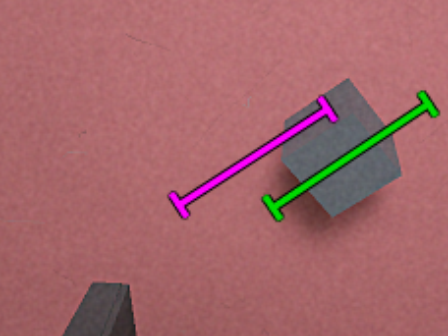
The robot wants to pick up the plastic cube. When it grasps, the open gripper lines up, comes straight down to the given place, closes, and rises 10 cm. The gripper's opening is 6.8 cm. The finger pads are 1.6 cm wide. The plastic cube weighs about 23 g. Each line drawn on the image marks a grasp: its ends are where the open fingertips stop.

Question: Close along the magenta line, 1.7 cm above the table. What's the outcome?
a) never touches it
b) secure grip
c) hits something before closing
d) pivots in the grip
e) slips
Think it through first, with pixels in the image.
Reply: Open fingertips: (179, 205) and (327, 109)
Way in: a finger hits the plastic cube at (342, 142).
Answer: c
